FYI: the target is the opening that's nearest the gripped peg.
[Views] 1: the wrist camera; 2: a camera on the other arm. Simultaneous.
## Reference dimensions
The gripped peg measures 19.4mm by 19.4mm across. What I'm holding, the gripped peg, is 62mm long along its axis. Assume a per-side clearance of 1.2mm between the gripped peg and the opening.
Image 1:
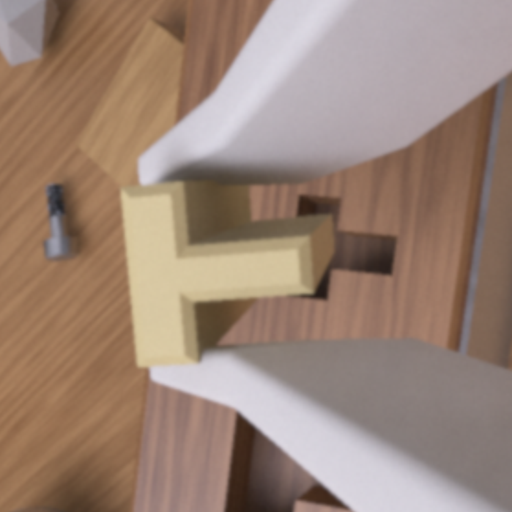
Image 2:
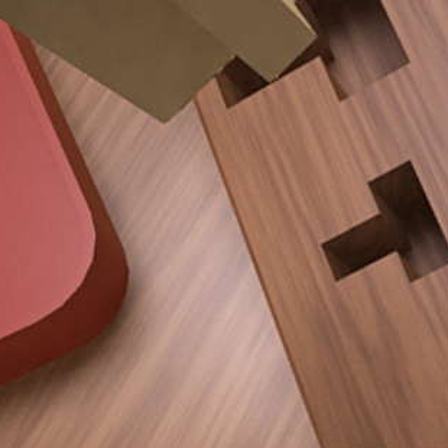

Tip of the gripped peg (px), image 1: (272, 237)
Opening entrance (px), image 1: (342, 250)
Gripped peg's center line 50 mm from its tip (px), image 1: (232, 263)
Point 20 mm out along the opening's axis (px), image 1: (326, 245)
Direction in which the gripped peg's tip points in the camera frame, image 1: [0.21, -0.17, 0.96]
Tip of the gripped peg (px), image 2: (222, 53)
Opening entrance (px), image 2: (379, 236)
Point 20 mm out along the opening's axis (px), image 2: (337, 194)
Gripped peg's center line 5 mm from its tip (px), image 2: (190, 26)
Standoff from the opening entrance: 5.71 cm
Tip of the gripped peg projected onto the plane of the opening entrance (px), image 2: (387, 227)
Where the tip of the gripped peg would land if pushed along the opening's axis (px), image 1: (332, 253)

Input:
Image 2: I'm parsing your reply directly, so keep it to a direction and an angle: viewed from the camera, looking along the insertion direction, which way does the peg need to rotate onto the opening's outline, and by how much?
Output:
clockwise 10°

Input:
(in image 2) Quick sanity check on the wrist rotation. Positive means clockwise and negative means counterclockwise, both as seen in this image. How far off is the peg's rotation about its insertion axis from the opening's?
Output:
-10°

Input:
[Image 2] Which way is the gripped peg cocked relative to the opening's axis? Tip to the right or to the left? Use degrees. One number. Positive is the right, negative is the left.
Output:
10

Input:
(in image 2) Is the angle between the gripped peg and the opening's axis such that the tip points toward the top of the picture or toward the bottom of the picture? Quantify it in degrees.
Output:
Down, 2 degrees

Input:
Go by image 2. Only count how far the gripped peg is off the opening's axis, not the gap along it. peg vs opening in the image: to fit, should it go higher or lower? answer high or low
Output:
low

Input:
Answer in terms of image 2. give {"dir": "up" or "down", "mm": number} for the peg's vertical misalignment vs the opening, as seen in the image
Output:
{"dir": "up", "mm": 1.6}

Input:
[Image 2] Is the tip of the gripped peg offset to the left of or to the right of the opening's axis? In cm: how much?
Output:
Right, 0.15 cm
